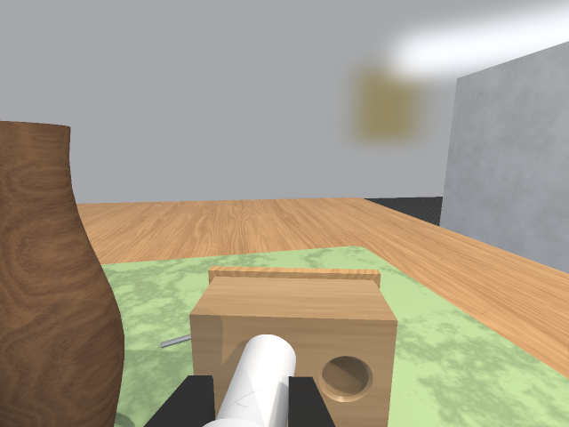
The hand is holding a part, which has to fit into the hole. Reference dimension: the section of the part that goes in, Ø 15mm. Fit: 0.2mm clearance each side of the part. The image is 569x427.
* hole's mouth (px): x=345, y=379
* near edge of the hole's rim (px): x=345, y=358
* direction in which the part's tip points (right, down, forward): [0.15, -0.25, 0.96]
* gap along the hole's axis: 10 mm
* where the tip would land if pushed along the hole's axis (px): x=272, y=334

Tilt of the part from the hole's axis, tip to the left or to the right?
right

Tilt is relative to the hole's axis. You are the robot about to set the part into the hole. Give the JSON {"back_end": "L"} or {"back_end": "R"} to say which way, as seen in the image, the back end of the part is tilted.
{"back_end": "L"}

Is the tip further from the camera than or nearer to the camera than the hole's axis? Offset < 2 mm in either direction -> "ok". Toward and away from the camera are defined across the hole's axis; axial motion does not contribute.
nearer

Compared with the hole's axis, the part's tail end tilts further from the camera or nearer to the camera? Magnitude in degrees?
further, 2°

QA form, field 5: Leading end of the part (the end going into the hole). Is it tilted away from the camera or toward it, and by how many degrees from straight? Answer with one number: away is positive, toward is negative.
-2°
